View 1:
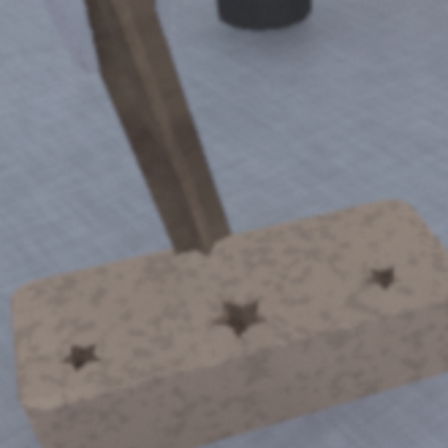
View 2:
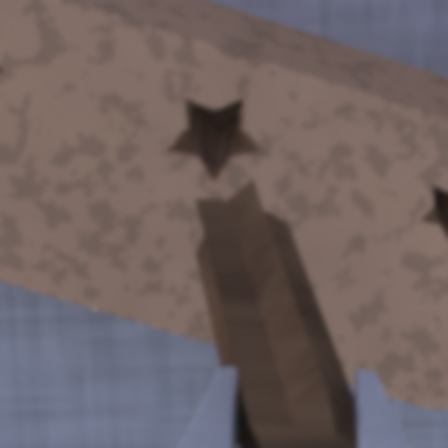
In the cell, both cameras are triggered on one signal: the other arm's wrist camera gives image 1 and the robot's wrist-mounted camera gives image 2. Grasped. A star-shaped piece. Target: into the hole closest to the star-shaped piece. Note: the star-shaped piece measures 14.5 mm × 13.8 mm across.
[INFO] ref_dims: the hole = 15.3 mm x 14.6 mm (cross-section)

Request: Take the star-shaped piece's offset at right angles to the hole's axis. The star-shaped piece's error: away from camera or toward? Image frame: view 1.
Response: Away from the camera.

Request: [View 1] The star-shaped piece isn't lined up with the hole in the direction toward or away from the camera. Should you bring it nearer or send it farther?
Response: Nearer

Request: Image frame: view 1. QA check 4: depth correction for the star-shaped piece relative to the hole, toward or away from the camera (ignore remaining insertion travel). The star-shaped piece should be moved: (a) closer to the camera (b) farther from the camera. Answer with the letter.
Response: a

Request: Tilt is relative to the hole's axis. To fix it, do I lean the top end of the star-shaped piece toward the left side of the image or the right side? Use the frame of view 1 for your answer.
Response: Right side

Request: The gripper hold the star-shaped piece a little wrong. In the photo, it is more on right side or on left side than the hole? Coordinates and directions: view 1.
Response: Left side

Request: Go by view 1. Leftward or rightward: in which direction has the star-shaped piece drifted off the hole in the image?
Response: Leftward

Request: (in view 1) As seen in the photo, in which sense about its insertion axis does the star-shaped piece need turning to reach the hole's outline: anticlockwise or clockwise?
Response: clockwise
